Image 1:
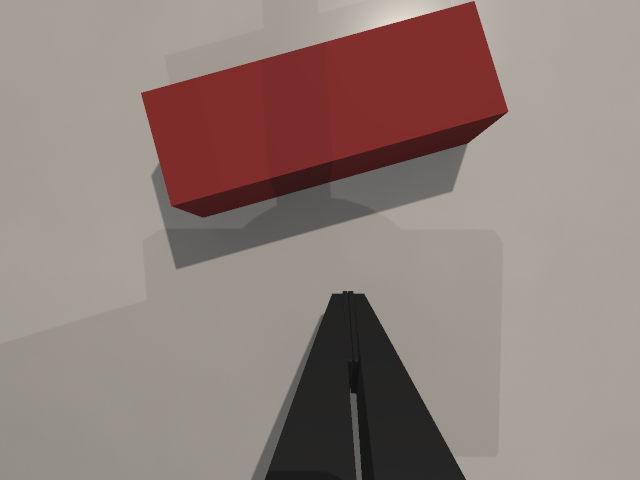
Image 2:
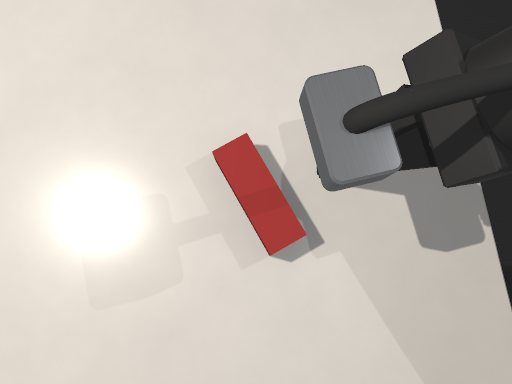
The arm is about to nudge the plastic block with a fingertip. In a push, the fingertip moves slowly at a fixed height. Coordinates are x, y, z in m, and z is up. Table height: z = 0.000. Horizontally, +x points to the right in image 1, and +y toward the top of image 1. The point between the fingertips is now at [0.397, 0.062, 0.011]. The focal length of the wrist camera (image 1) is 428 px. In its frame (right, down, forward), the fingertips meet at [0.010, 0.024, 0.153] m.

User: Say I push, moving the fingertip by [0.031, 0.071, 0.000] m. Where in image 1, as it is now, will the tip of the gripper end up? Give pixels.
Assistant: [430, 112]

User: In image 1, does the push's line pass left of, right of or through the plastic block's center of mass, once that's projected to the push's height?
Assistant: Right of it

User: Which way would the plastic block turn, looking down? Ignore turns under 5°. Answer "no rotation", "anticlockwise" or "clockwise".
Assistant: anticlockwise
